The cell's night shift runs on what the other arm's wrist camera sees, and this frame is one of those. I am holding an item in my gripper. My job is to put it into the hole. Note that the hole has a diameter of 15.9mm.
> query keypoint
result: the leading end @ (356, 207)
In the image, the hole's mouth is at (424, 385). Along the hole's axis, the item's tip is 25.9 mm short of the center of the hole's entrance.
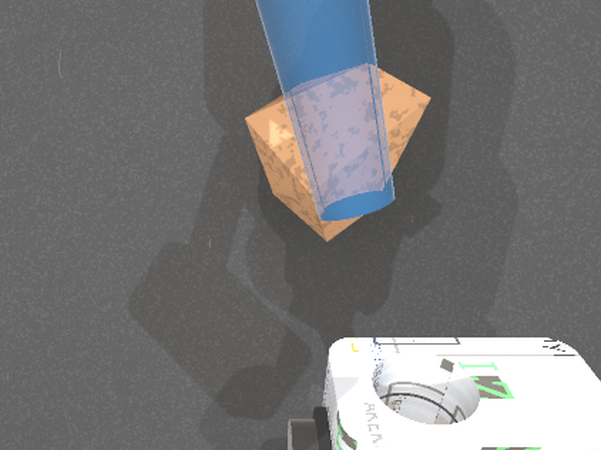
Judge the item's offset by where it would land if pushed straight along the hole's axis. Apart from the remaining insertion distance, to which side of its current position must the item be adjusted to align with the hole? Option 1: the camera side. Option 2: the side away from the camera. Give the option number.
1
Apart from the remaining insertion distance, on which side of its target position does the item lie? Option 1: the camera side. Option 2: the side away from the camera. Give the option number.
2
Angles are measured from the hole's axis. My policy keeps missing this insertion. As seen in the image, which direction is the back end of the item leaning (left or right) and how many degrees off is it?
Left, 20 degrees
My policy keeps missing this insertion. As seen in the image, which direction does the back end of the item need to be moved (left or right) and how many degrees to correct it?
Right, 20 degrees
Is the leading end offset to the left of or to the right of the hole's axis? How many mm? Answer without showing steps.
14.1 mm left
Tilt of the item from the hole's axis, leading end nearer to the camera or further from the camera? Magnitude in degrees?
8 degrees nearer
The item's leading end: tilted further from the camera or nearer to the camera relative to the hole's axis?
nearer
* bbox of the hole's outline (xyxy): [372, 352, 479, 424]
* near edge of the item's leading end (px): (348, 218)
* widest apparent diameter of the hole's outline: 110 px
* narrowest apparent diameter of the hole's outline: 69 px
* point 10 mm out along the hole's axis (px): (440, 334)
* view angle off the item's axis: 77 degrees
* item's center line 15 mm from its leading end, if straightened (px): (373, 79)
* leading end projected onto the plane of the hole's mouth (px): (336, 357)
